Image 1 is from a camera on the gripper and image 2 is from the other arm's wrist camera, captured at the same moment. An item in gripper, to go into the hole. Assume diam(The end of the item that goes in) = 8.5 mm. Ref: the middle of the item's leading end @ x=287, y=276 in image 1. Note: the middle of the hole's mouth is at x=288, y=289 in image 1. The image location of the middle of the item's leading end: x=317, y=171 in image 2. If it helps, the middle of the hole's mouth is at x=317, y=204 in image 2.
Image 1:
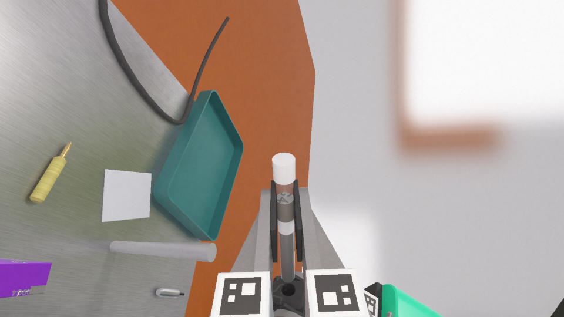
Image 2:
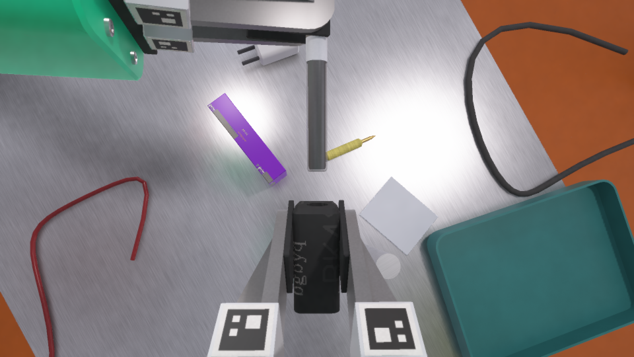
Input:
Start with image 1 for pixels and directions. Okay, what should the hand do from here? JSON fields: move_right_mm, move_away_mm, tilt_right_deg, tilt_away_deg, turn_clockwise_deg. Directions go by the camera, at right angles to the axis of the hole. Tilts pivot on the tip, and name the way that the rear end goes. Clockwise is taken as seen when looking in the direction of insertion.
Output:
{"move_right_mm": 0.0, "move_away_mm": 0.0, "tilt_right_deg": 0, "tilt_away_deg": 0, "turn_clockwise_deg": 0}
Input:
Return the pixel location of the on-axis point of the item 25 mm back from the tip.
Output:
x=287, y=251
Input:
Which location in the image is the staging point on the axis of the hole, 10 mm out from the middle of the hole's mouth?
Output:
x=288, y=280
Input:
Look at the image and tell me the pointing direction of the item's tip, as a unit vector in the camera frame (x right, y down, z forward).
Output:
[0.03, 0.80, 0.59]
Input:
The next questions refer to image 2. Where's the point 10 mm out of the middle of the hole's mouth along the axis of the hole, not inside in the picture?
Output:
x=317, y=181
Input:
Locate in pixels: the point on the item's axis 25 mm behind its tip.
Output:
x=316, y=110
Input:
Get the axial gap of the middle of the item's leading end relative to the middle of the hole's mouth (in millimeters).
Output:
14.2
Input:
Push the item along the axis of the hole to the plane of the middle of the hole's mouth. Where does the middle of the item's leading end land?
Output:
x=317, y=204
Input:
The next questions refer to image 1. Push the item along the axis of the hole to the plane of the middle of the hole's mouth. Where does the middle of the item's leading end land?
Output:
x=288, y=289
